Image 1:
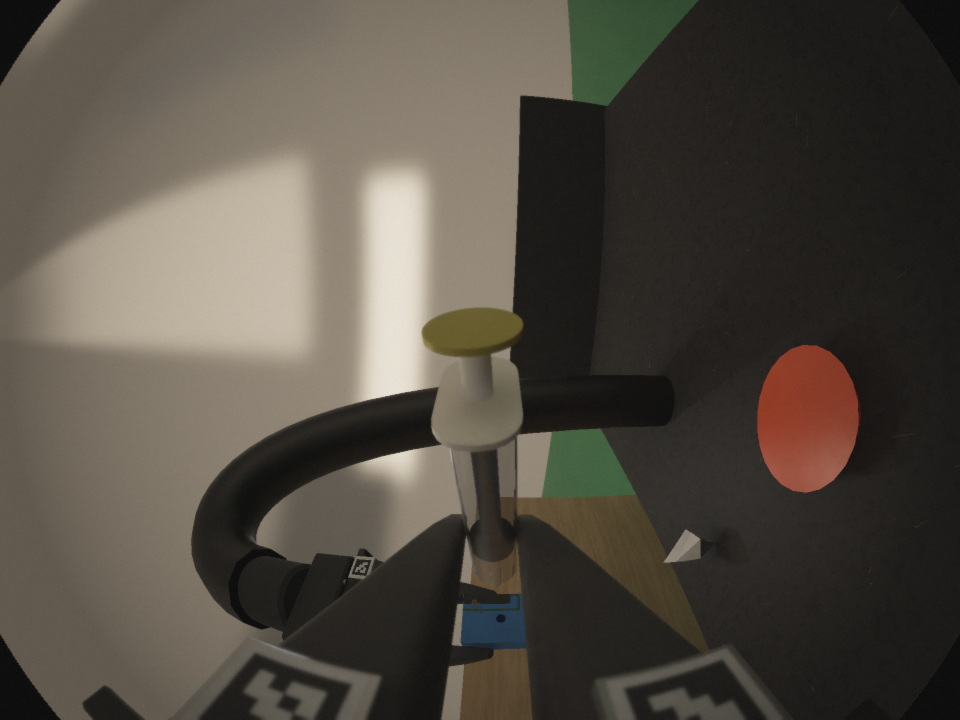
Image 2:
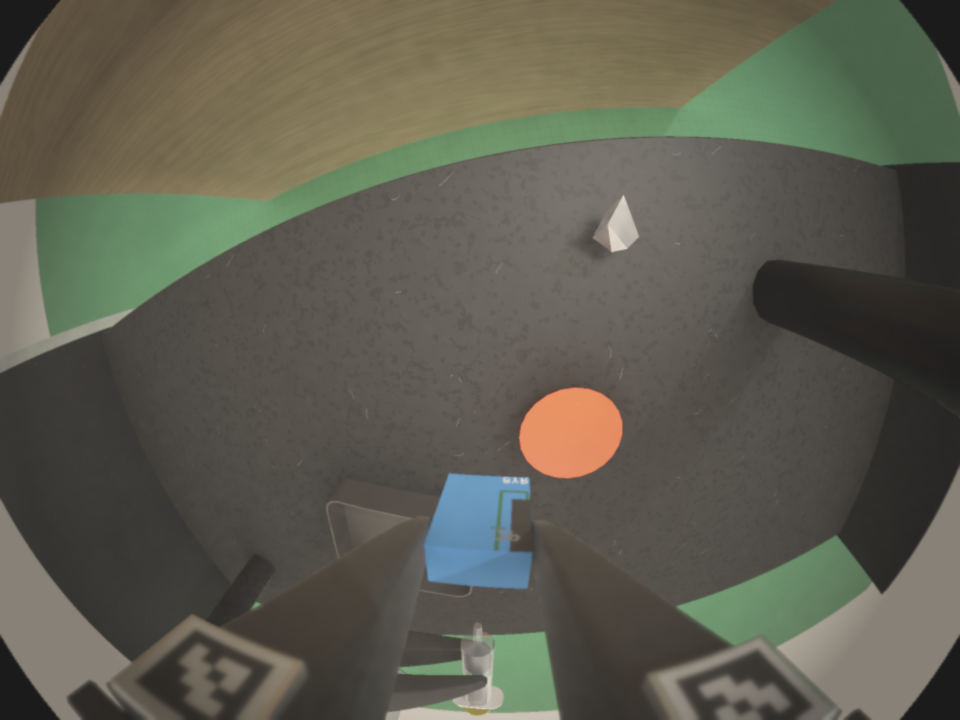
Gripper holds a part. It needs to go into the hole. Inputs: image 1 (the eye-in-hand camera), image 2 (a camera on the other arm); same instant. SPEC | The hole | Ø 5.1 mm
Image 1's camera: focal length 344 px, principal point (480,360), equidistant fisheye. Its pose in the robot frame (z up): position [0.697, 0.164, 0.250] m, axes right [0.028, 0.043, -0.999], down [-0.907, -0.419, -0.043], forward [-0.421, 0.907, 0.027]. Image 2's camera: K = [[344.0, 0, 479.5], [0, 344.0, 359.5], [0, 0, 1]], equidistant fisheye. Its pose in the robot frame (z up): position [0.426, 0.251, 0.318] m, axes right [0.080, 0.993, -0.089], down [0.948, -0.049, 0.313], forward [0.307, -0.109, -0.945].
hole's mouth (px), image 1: (500,618)
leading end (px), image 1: (496,583)
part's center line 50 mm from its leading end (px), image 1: (490,514)
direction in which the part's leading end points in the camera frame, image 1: [0.07, 0.87, 0.48]
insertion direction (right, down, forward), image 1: [0.07, 0.87, 0.48]
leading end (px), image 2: (477,625)
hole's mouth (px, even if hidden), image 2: (482,542)
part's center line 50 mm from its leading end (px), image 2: (477,671)
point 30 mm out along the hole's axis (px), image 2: (482,595)
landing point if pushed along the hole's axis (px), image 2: (478,542)
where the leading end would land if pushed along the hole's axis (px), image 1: (500,621)
